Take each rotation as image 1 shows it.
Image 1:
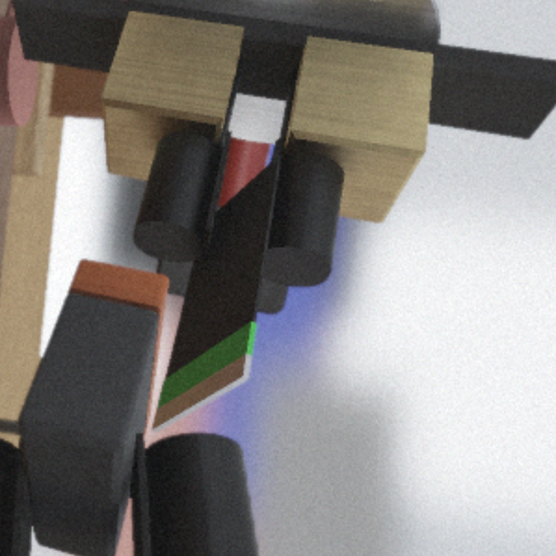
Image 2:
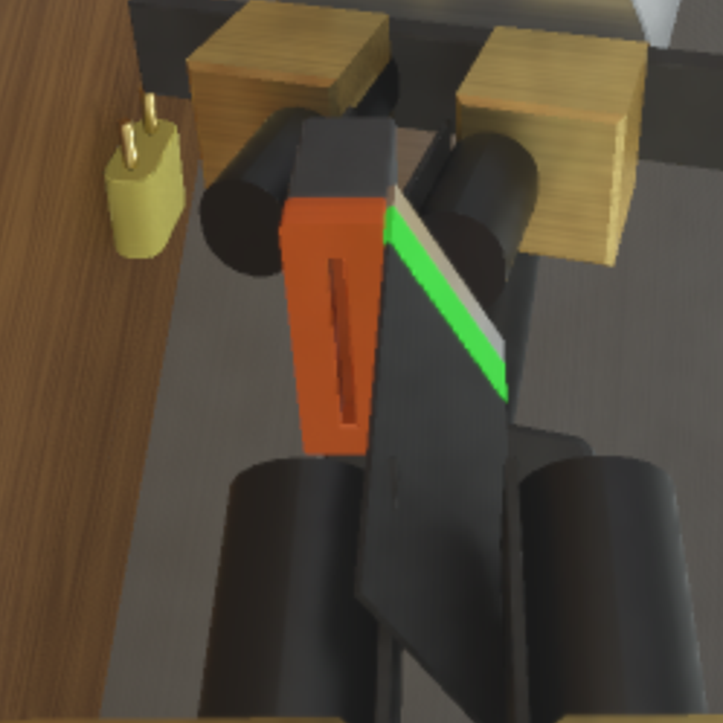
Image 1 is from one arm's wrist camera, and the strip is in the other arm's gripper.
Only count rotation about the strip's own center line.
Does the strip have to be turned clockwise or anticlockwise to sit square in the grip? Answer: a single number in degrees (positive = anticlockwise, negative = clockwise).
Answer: 29
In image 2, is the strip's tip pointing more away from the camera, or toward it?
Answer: Away
